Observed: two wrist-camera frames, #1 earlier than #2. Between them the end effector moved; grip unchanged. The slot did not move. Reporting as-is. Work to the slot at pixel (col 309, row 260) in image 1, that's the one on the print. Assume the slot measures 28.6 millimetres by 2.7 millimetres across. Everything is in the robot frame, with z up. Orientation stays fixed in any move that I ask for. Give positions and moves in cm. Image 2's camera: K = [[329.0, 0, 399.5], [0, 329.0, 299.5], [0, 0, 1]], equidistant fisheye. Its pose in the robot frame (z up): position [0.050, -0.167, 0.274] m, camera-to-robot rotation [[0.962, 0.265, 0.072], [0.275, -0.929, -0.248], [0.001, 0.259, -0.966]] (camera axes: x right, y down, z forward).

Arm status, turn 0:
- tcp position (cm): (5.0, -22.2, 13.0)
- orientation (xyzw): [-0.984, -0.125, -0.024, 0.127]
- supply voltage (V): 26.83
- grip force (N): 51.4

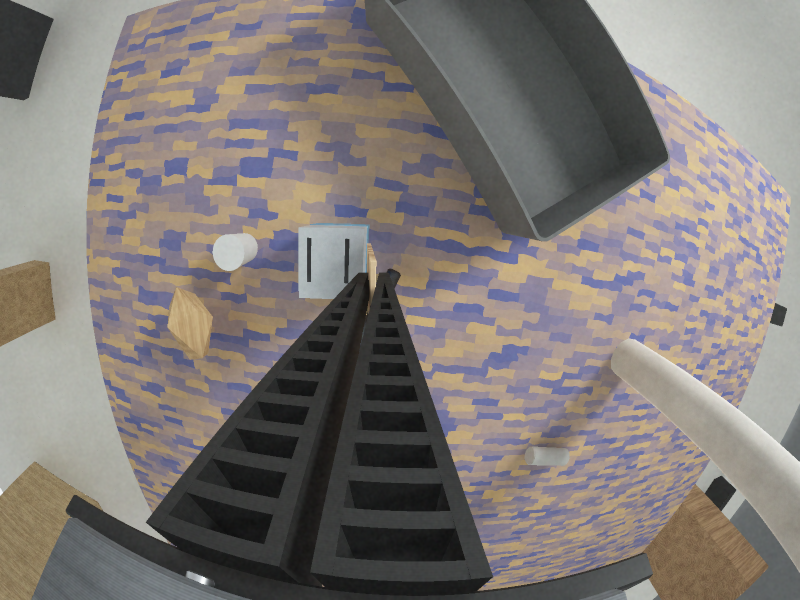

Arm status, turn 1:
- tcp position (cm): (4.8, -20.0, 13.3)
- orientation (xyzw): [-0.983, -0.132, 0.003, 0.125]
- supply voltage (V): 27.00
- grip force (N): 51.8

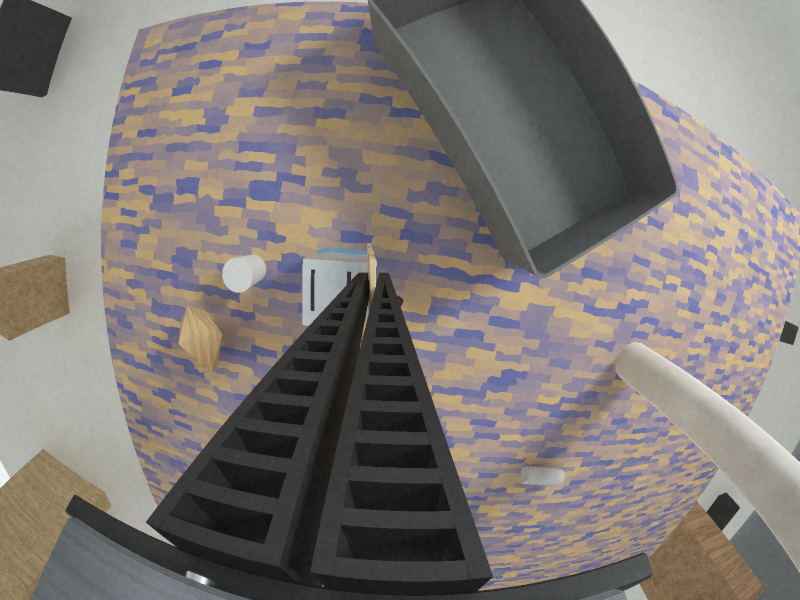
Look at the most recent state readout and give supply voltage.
27.00 V
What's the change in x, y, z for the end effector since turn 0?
(-0.2, 2.2, 0.3)
